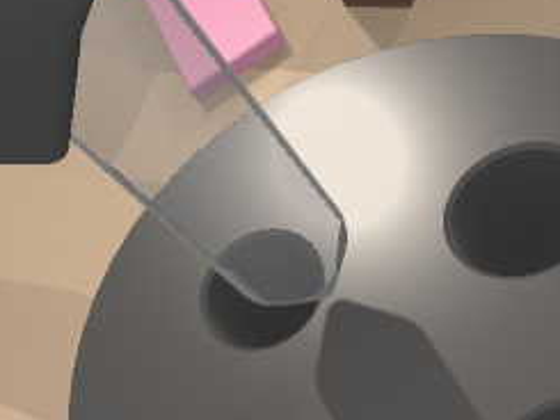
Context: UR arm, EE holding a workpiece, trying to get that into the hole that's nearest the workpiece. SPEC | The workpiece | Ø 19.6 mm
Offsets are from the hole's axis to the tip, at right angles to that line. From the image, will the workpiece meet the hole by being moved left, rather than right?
Yes

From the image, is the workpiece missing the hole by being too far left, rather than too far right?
No

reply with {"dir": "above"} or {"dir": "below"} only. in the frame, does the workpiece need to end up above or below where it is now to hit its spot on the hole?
{"dir": "above"}
